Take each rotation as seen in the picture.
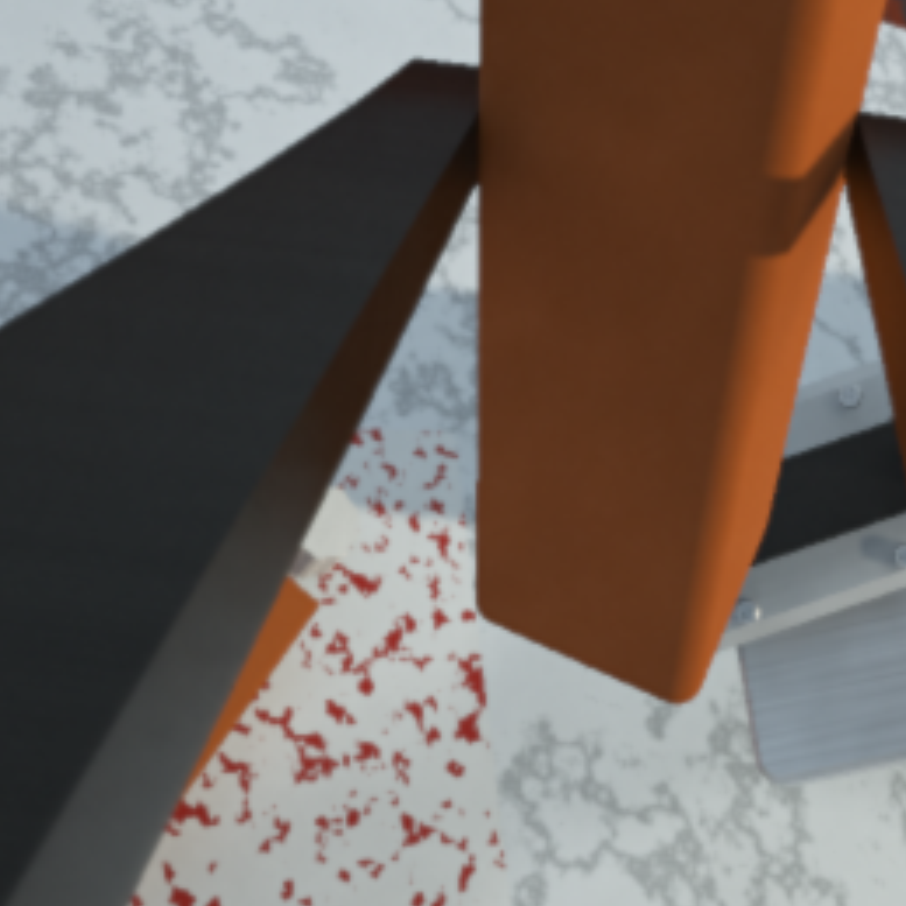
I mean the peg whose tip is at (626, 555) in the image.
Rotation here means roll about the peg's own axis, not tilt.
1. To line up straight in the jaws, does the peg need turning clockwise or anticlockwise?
anticlockwise

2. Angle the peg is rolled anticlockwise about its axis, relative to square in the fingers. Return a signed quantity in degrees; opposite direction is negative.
-17
